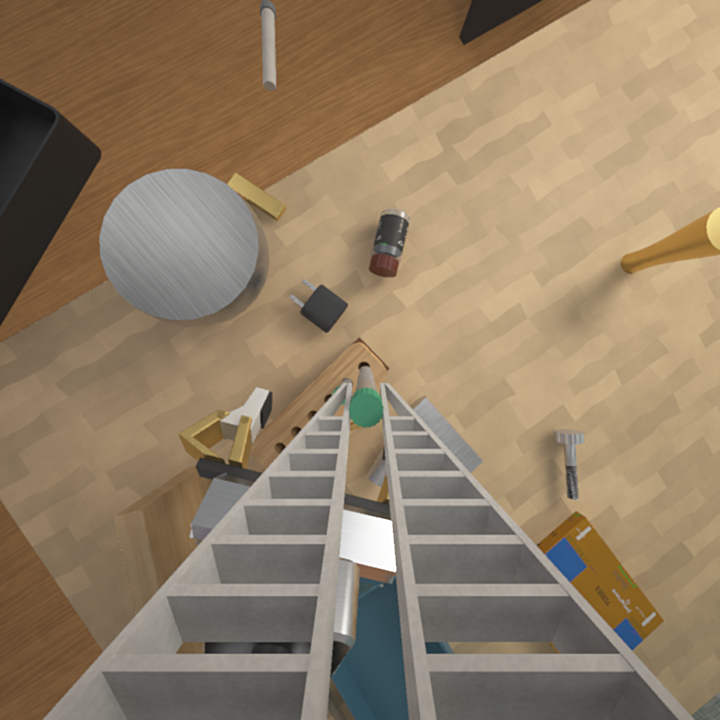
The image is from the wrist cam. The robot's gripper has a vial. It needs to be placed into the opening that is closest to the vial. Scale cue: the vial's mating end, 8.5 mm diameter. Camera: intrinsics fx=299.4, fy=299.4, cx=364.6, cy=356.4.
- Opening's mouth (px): (364, 367)
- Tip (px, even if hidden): (365, 373)
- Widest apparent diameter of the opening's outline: 12 px
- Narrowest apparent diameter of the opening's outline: 12 px
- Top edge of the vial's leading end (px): (365, 366)
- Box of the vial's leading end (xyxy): [359, 366, 371, 379]
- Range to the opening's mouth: 23.1 cm
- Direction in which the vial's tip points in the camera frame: [0.00, -0.07, 1.00]
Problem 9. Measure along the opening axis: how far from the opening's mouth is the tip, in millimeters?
Hard to tell from nearly end-on: about 27 to 51 mm. A look from the side would settle it.
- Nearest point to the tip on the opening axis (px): (362, 374)
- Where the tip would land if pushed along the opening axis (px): (366, 366)
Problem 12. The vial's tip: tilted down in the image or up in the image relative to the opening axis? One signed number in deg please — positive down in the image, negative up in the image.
-1
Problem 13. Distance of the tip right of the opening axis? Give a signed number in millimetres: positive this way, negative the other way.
2
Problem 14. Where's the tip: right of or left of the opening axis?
Right
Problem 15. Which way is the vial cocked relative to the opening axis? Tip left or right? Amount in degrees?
1 degree left
